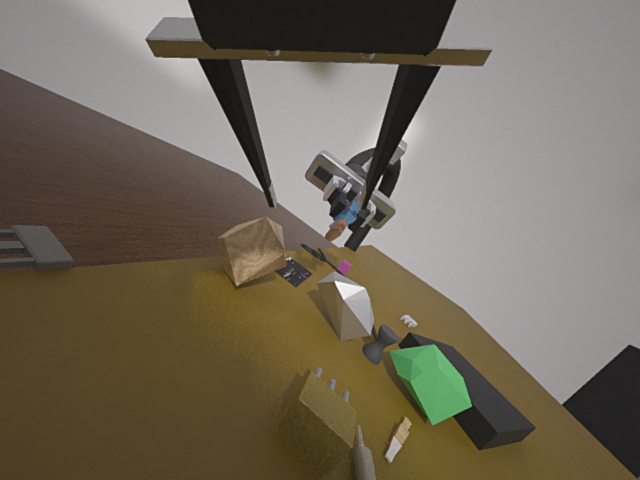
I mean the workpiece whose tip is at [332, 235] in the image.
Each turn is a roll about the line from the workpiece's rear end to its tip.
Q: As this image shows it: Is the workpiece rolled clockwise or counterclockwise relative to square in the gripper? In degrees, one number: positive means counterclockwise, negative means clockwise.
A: -13
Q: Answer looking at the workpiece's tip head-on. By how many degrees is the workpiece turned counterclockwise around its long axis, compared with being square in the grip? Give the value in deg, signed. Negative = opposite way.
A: -13
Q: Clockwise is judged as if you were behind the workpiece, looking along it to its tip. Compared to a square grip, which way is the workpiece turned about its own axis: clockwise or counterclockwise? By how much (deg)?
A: counterclockwise, 13°
